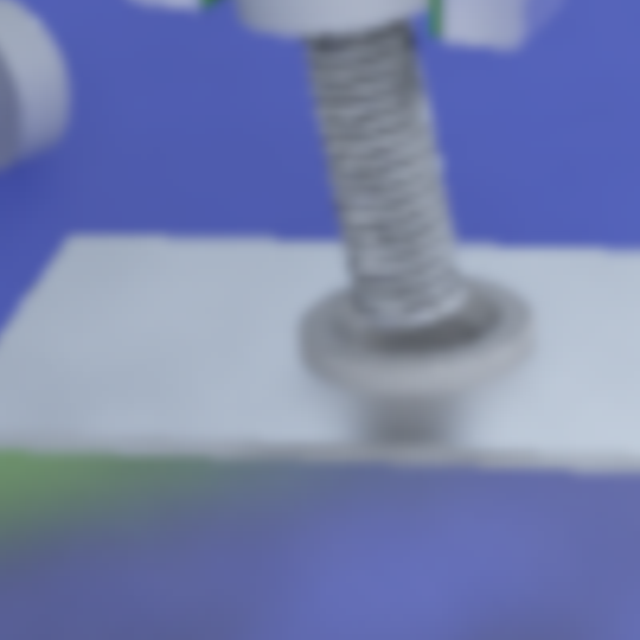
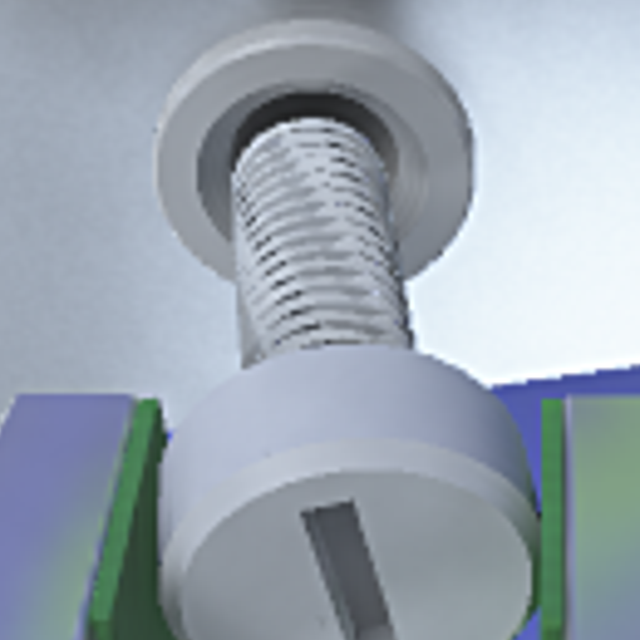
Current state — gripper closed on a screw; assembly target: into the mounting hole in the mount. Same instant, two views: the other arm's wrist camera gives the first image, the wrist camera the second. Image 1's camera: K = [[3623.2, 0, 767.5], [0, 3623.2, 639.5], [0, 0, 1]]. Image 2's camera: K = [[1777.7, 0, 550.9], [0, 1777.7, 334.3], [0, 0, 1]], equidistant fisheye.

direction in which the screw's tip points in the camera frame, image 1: [0.13, 0.87, 0.47]
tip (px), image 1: (410,304)
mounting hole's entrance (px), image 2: (312,180)

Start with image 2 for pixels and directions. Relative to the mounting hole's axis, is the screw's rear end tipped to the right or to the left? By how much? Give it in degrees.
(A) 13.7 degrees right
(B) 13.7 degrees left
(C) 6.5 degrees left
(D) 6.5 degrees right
D
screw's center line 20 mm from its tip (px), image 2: (331,384)
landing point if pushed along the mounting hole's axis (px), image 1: (411,324)
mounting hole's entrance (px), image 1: (416,318)

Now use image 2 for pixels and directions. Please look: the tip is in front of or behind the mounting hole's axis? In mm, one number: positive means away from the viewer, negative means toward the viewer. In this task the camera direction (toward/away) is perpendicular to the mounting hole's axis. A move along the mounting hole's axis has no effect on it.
-1.3

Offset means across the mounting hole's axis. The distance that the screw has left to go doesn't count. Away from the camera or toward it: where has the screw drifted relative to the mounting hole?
Toward it
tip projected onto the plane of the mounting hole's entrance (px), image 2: (310,163)
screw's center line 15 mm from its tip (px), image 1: (379,143)
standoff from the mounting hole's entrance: 1.9 mm
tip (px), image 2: (308,180)
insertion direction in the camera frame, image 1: [0.02, 0.87, 0.49]

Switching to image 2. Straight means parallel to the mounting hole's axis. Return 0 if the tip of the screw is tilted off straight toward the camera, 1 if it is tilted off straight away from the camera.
1

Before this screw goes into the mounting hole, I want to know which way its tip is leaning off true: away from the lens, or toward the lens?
Away from the lens
